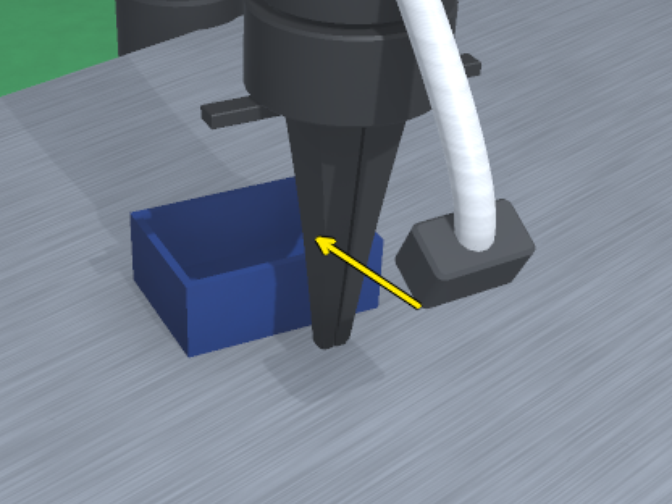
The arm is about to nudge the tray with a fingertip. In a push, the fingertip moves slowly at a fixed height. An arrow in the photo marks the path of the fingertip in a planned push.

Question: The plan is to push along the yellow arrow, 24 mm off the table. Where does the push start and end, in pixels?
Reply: From (418, 305) to (318, 239)

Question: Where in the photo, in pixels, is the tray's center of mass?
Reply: (254, 268)

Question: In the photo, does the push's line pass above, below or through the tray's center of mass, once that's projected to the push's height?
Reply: Above it

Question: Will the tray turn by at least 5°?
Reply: Yes.
